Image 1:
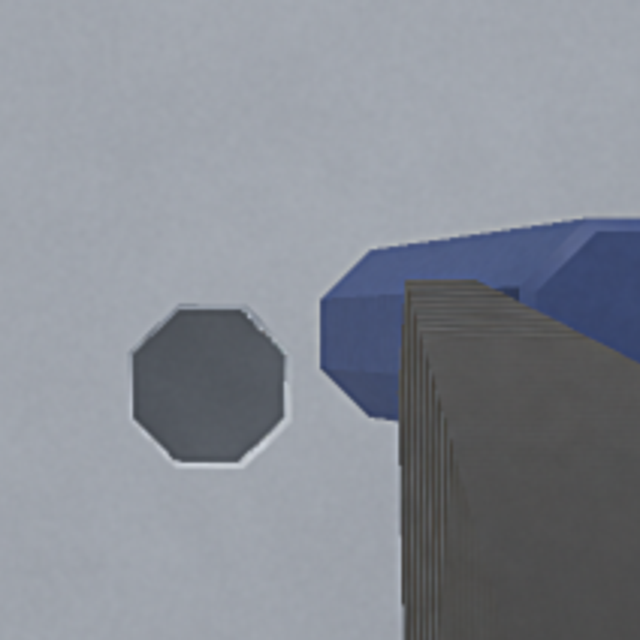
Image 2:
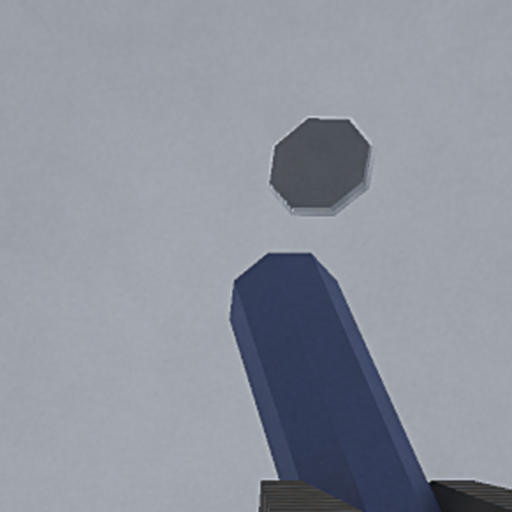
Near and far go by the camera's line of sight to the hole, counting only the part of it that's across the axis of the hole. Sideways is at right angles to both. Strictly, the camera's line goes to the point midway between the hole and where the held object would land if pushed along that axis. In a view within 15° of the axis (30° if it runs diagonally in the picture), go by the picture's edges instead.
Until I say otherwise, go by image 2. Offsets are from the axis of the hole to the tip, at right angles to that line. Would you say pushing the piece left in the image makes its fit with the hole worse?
Yes
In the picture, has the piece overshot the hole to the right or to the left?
It has overshot to the left.
